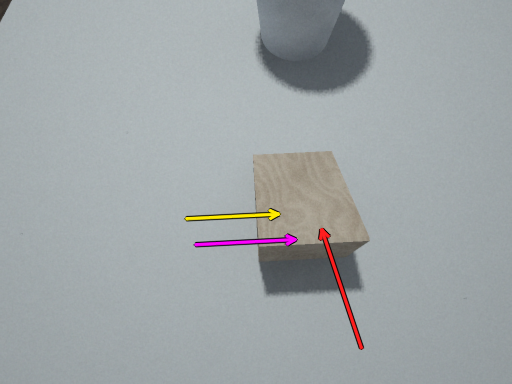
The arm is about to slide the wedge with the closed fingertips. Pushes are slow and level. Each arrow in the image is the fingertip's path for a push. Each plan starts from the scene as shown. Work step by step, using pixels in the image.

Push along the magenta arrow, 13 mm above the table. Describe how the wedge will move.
Center of mass: [301, 212]
Path: [195, 244] to [295, 239]
Looking along the push, its line passes 15 mm right of the center of mass.
Pushing on the right turns it counterclockwise.
Answer: It slides, and turns counterclockwise by about 50° (seen from above).

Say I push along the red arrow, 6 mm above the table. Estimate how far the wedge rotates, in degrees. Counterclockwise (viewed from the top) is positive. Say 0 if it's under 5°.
Center of mass: [301, 212]
Path: [361, 347] to [321, 229]
Looking along the push, its line passes 10 mm right of the center of mass.
Pushing on the right turns it counterclockwise.
Answer: 19
